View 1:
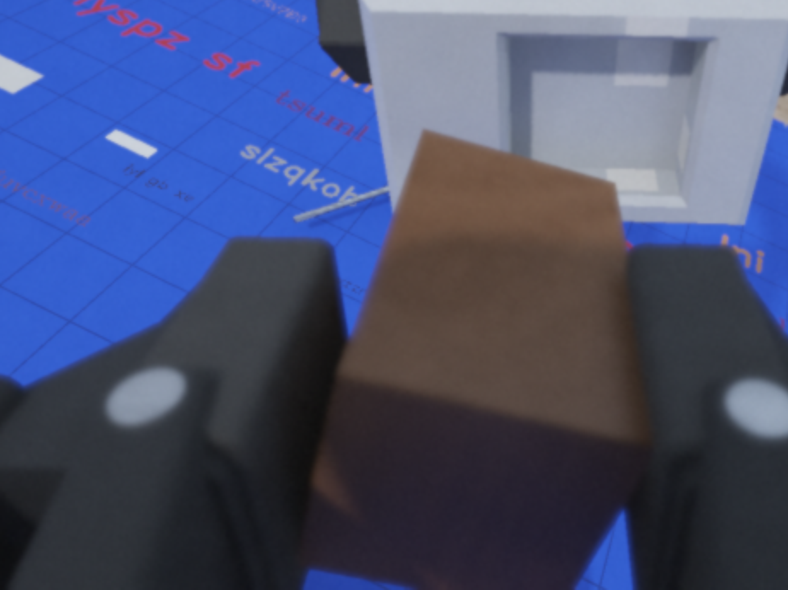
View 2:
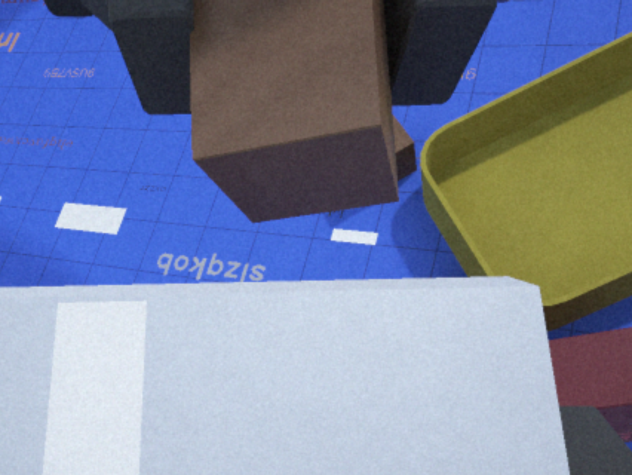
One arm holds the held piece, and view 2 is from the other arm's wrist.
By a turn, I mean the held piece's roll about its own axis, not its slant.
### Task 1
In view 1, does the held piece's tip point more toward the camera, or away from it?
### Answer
away
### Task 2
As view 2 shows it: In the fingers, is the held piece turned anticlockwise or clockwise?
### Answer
anticlockwise
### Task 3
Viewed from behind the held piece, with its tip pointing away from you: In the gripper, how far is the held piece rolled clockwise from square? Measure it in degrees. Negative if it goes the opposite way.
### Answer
17
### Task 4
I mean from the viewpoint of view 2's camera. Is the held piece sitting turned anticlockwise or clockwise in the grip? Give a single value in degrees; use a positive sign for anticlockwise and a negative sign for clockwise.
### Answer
17
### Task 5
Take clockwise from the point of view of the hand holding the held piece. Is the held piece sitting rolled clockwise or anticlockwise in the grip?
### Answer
clockwise
